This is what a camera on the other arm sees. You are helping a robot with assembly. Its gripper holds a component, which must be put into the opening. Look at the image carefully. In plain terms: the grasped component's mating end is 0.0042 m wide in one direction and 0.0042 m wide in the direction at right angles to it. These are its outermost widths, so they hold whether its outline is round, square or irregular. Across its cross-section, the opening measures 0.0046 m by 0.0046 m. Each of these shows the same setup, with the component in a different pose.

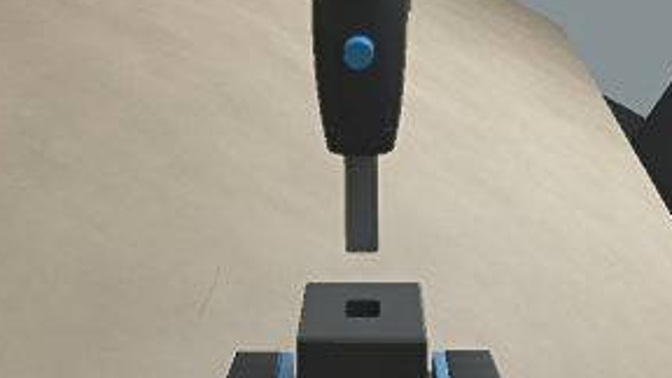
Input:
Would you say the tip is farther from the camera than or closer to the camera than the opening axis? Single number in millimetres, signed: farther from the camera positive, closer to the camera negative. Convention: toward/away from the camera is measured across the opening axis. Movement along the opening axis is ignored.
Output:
0.0

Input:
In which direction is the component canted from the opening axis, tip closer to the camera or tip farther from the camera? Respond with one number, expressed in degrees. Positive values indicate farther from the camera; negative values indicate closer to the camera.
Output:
0
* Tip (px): [362, 246]
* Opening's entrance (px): [362, 308]

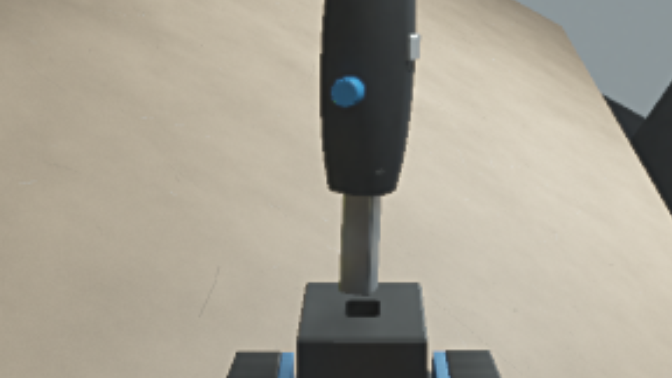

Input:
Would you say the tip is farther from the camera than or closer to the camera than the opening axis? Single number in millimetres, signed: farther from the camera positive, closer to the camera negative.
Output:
+1.1

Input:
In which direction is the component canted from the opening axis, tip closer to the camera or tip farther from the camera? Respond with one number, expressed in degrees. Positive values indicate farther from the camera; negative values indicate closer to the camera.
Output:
-8
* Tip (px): [358, 289]
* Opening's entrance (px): [362, 308]

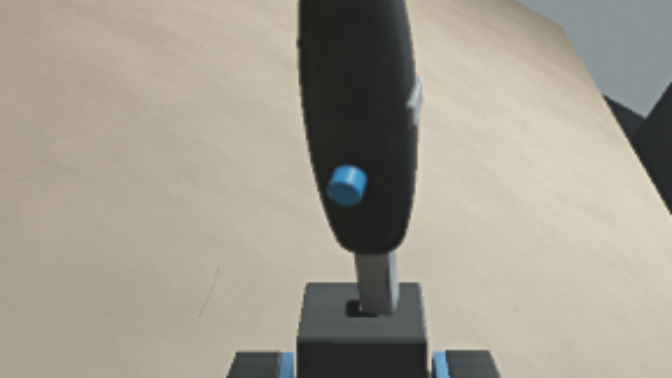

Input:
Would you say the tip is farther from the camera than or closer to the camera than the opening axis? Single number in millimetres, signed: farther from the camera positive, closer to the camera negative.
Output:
-3.9

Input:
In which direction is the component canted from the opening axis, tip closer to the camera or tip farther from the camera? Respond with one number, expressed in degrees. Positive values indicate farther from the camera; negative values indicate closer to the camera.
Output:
+24
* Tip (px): [379, 301]
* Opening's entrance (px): [362, 308]

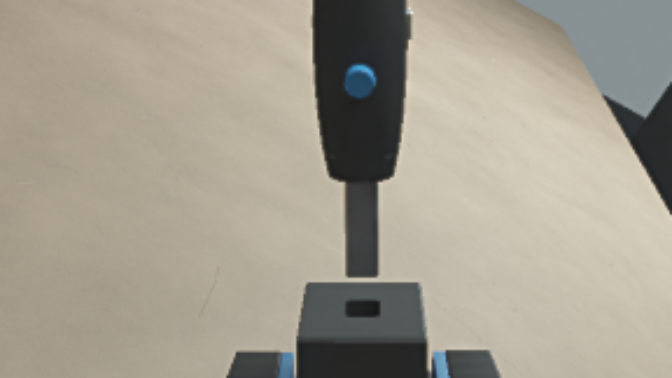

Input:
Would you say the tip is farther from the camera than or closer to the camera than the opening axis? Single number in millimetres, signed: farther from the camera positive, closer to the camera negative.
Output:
0.0

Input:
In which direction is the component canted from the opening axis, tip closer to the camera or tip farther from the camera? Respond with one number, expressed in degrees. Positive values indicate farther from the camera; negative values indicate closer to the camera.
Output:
0
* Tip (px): [362, 270]
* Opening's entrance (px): [362, 308]

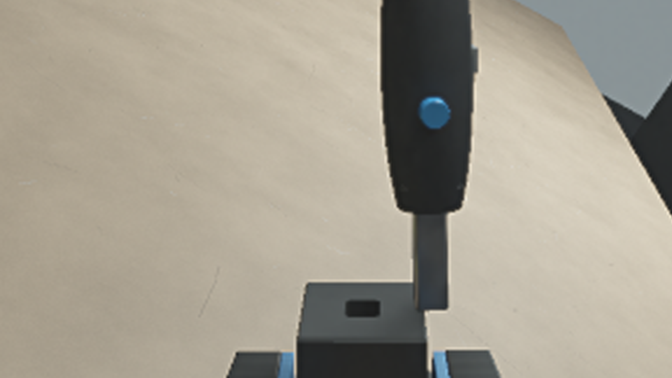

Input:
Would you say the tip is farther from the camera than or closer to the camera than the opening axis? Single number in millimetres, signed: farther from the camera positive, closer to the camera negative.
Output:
+0.6

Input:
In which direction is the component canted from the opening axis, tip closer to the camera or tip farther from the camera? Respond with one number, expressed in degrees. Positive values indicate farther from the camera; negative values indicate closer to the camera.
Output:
-5
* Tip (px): [430, 304]
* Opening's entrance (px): [362, 308]

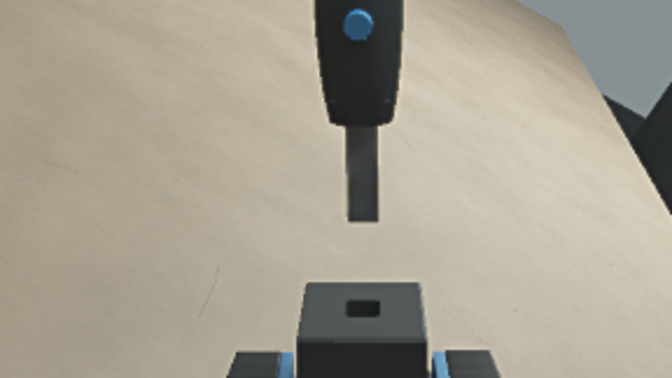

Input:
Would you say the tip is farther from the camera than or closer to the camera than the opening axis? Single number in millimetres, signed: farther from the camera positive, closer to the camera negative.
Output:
+5.5

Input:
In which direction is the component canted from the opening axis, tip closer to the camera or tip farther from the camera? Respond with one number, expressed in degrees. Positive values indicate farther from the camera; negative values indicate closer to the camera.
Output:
-3
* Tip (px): [363, 218]
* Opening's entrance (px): [362, 308]

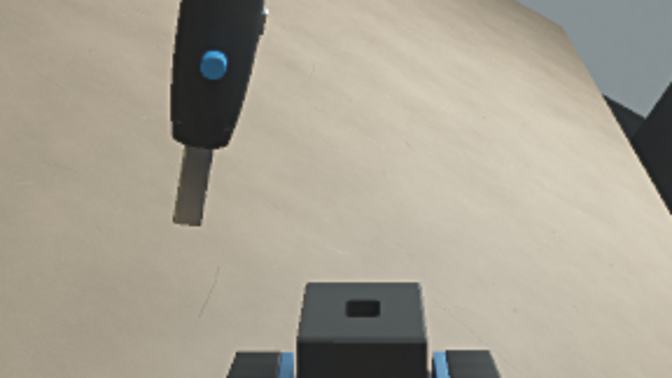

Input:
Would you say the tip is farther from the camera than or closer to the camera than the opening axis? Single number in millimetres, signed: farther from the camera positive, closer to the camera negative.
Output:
+21.4

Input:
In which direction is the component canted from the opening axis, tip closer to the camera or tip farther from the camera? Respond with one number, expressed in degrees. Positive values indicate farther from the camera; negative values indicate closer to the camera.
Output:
+5
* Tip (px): [187, 219]
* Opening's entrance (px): [362, 308]

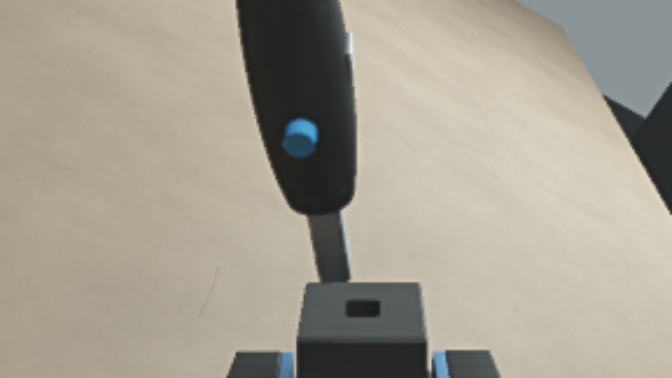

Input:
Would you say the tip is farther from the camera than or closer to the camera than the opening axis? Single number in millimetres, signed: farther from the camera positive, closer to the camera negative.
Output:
+1.2

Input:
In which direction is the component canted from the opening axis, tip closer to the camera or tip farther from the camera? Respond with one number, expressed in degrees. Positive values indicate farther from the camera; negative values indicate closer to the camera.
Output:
+19
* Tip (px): [335, 271]
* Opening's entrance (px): [362, 308]
